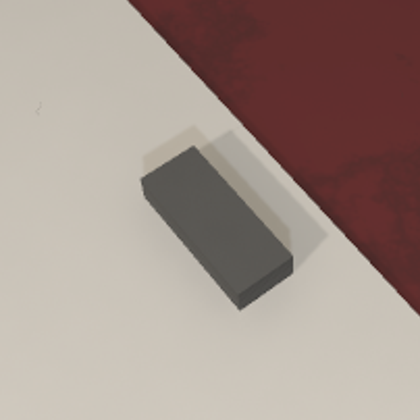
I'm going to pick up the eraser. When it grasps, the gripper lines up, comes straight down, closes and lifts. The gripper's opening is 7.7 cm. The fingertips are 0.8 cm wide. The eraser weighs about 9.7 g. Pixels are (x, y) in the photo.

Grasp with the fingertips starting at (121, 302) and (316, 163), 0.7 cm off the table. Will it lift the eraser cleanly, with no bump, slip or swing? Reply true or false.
true
